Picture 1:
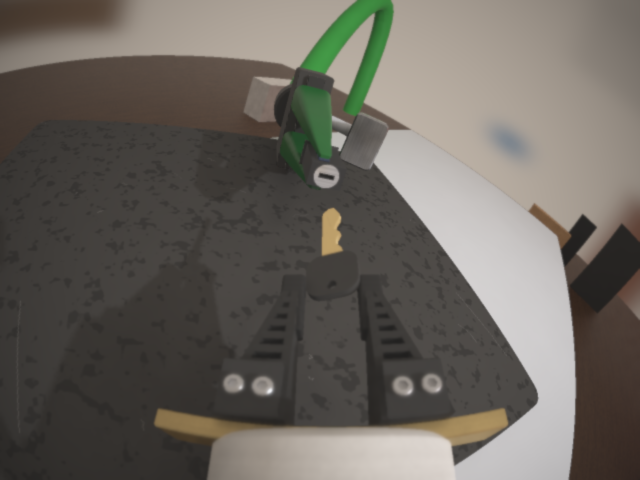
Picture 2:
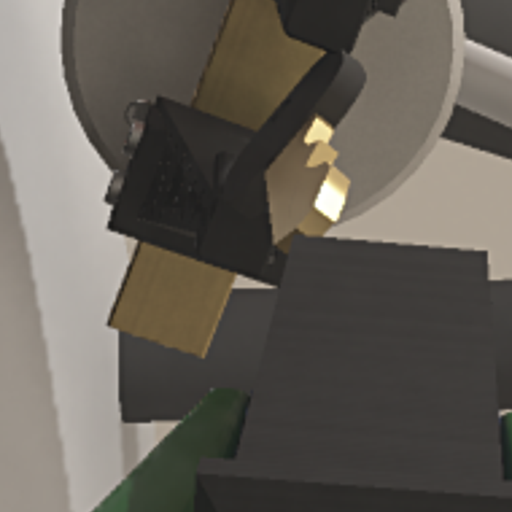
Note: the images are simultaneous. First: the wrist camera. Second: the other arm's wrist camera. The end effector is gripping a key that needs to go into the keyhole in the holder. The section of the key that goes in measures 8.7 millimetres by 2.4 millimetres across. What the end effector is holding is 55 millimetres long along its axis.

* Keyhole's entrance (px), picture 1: [326, 176]
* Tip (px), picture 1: [331, 210]
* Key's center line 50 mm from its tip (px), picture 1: [332, 285]
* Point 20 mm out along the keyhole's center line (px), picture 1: [332, 191]
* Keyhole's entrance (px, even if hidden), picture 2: [379, 369]
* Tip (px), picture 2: [316, 224]
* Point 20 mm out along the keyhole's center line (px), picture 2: [388, 269]
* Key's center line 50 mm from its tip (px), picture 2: [291, 121]
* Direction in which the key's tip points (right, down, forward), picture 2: [0.18, 0.21, -0.96]
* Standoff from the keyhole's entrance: 27.4 mm
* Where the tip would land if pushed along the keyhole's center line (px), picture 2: [287, 352]
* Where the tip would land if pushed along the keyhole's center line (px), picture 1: [324, 187]
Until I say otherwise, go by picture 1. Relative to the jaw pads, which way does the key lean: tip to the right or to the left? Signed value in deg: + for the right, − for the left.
0.0
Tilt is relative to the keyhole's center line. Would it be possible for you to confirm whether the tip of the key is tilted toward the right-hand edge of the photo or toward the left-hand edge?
It is tilted toward the right-hand edge.
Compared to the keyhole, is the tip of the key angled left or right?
Right.
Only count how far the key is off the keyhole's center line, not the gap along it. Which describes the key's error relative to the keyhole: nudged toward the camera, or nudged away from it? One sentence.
It's nudged away from the camera.
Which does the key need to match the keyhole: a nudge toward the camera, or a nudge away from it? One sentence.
It needs a nudge toward the camera.
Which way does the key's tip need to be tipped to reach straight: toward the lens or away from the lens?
Away from the lens, by 2.7°.
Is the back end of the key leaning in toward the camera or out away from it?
away
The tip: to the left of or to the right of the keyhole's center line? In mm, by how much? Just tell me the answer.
Left, 3.2 mm
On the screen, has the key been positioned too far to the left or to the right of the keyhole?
It has been positioned too far to the left.
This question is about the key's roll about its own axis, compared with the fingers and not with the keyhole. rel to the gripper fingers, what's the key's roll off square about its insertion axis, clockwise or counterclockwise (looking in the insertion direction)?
counterclockwise
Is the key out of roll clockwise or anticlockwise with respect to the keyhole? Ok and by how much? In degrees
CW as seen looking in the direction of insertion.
Anticlockwise, 35.3 degrees
